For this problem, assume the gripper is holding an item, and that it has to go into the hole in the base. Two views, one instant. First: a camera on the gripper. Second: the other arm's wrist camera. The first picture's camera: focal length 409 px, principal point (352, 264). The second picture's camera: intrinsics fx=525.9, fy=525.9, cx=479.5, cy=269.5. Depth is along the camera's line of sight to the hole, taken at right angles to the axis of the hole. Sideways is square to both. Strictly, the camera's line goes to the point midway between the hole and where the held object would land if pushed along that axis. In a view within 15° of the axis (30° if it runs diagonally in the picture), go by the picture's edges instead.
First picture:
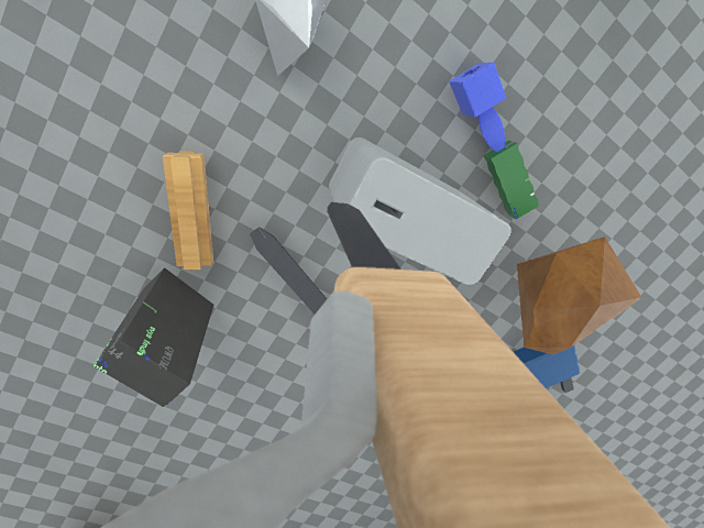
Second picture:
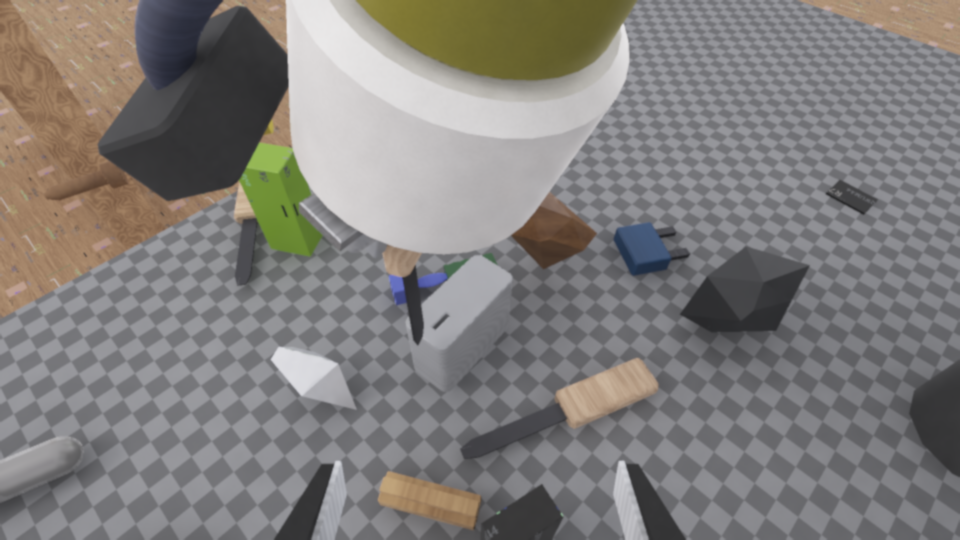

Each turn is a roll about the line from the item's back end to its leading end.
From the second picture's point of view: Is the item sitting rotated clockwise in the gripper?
No

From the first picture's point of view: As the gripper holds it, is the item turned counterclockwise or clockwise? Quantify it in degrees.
Counterclockwise, 20 deg

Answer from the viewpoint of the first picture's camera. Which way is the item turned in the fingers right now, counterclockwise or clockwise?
Counterclockwise

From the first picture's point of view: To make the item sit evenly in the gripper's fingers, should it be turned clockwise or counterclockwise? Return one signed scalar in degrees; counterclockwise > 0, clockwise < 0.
-20
